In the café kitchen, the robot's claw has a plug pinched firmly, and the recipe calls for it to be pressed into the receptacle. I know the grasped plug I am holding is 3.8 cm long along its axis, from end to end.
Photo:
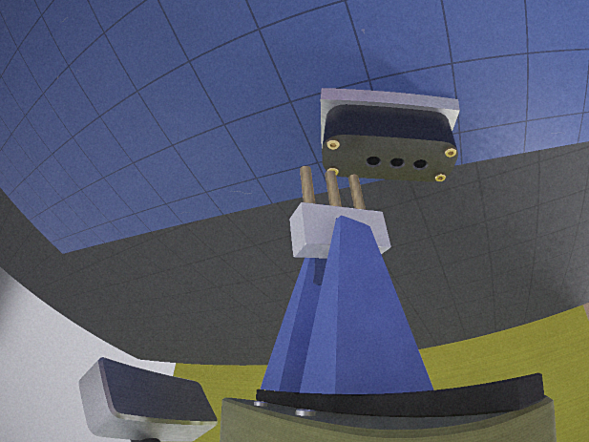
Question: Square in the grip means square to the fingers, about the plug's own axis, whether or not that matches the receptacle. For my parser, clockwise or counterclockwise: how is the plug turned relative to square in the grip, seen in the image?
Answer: counterclockwise
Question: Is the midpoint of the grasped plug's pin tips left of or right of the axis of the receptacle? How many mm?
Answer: 31.7 mm left
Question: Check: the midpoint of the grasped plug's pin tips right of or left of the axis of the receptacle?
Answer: Left
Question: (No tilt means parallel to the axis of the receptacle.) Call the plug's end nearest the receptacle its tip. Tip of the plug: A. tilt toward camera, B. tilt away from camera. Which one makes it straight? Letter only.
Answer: B
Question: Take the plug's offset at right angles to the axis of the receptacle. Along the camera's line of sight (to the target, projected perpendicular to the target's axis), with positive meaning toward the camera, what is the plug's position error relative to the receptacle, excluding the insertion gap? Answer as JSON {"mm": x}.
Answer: {"mm": 9.9}
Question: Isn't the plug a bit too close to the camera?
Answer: Yes
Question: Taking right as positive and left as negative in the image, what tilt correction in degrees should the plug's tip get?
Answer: 10.8°
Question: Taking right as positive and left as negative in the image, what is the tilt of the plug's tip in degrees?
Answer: -10.8°
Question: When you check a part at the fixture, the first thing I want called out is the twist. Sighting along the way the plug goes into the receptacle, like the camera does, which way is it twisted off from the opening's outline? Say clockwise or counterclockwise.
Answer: clockwise
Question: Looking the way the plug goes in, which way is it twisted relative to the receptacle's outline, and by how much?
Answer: Clockwise, 25.7°
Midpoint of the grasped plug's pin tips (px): (330, 173)
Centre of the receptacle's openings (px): (397, 163)
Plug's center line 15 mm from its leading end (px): (335, 202)
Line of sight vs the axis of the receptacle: 47.5 degrees
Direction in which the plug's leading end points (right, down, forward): [-0.18, -0.86, 0.48]
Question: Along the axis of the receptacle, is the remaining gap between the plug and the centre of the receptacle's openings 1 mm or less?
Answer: No
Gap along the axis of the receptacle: 14.8 mm
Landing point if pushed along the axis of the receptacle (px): (332, 150)
